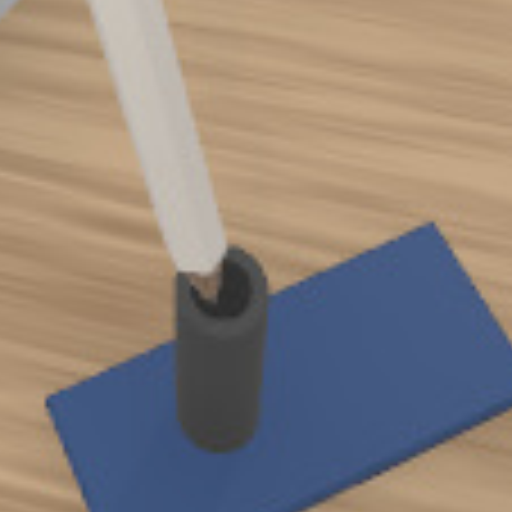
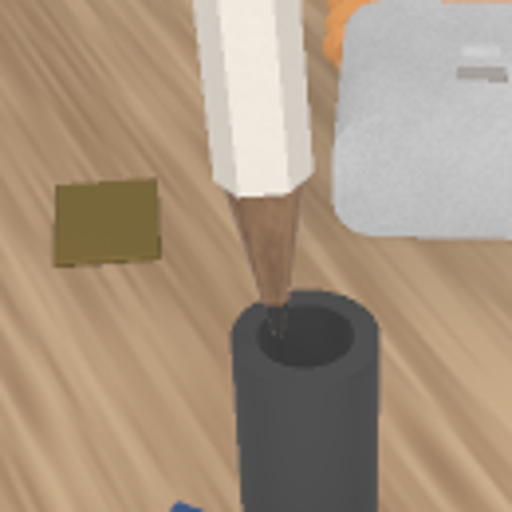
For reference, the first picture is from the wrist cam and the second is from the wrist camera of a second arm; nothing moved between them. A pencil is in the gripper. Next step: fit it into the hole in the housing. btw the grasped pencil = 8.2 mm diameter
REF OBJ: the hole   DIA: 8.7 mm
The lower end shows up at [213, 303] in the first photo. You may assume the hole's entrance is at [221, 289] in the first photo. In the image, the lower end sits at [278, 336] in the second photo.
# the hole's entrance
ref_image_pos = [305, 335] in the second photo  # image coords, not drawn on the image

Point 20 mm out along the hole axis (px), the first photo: [223, 221]
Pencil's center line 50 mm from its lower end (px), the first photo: [153, 100]
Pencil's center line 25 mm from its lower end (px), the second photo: [253, 67]
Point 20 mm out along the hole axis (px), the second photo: [300, 142]
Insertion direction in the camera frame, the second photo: [0.03, 0.73, 0.69]
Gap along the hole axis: 0 mm
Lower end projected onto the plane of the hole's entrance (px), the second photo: [278, 338]
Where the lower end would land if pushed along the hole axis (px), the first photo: [213, 303]
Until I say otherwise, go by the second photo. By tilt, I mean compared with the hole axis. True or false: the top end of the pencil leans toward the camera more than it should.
False
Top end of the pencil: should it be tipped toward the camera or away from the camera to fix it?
toward
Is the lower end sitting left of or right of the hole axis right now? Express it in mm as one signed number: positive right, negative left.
-2
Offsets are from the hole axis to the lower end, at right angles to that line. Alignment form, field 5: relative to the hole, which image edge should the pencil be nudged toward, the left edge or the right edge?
Right edge
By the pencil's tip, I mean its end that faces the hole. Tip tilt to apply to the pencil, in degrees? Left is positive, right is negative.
+3°
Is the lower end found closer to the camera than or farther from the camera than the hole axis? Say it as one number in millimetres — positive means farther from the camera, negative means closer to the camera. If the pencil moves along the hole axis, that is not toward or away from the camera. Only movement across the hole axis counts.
0
